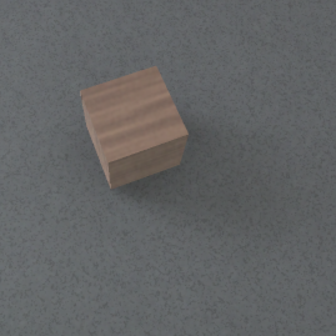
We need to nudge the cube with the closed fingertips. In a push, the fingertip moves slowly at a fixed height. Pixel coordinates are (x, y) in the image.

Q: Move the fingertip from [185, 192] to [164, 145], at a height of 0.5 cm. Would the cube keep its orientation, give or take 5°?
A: No.
